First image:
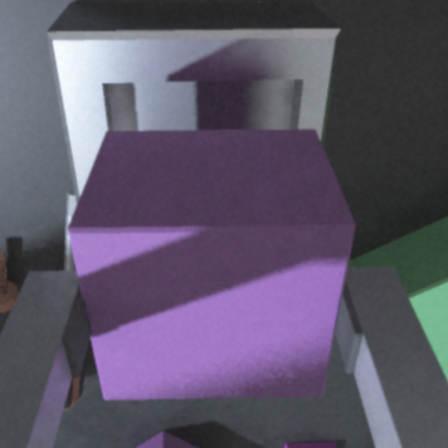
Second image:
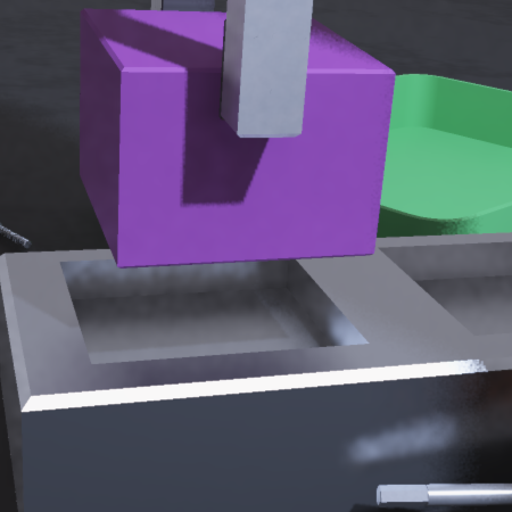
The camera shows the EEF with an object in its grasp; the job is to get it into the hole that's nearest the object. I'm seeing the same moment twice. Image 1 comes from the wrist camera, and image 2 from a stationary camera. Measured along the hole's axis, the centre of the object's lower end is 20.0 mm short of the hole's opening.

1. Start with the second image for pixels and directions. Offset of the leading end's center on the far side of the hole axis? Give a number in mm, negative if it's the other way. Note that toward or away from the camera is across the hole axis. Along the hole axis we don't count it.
2
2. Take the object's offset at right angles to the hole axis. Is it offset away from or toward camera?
Away
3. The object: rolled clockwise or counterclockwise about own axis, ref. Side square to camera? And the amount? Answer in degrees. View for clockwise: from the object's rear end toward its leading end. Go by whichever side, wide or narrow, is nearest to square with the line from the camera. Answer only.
Counterclockwise, 15.3 deg
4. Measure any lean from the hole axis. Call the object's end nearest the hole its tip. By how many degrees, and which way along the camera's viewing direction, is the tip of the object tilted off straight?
3.4° away from the camera
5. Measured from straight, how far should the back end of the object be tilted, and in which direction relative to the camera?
3.4°, away from the camera
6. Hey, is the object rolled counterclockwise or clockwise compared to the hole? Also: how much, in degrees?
Counterclockwise, 0.7 deg
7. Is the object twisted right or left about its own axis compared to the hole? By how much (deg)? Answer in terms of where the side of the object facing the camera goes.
Right, 0.7 deg
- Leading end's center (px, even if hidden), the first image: (212, 211)
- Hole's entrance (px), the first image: (204, 166)
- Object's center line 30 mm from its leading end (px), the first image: (212, 291)
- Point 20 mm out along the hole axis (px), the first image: (208, 204)
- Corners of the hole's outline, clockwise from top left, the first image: (101, 83), (303, 79), (286, 232), (121, 239)
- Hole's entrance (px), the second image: (204, 299)
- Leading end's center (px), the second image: (218, 214)
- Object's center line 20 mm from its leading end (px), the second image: (223, 128)
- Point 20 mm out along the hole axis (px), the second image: (207, 216)
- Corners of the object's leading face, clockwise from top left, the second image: (83, 178), (293, 173), (369, 255), (120, 268)
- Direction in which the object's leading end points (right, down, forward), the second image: [-0.09, 0.92, 0.39]
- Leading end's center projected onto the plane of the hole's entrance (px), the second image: (214, 297)
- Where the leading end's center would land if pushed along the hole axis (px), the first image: (207, 173)
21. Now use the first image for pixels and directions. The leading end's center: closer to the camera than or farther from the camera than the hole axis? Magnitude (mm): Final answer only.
Farther, 3 mm
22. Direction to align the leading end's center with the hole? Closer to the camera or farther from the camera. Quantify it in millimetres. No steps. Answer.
Closer, 3 mm
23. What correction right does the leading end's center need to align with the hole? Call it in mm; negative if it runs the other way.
-1
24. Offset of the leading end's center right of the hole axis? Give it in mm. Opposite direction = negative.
1
